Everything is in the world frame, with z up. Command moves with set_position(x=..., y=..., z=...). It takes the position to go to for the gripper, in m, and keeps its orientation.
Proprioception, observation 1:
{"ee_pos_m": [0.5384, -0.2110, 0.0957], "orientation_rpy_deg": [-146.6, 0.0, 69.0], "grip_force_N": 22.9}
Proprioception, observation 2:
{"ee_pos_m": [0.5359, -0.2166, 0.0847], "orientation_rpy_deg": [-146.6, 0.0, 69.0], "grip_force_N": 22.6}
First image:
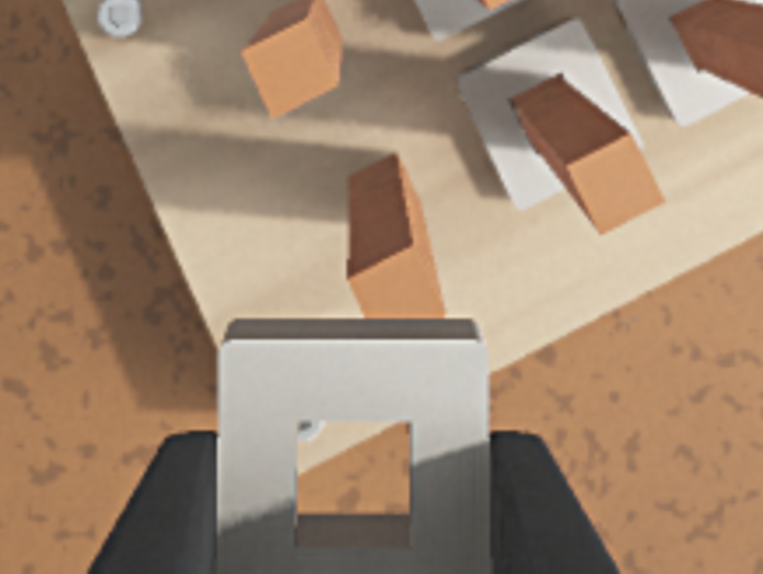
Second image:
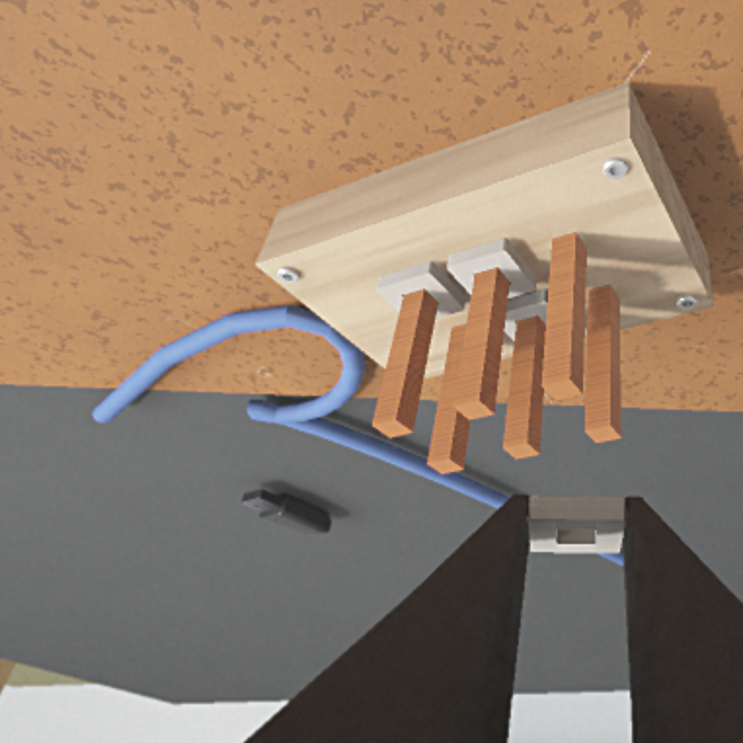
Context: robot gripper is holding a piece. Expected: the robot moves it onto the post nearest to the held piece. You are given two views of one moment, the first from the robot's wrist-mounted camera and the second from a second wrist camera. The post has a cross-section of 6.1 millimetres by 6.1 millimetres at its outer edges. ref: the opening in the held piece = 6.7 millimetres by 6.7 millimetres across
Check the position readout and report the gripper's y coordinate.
-0.2166 m
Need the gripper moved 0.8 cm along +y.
set_position(x=0.5359, y=-0.2086, z=0.0847)
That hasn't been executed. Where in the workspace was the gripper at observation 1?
[0.5384, -0.2110, 0.0957]
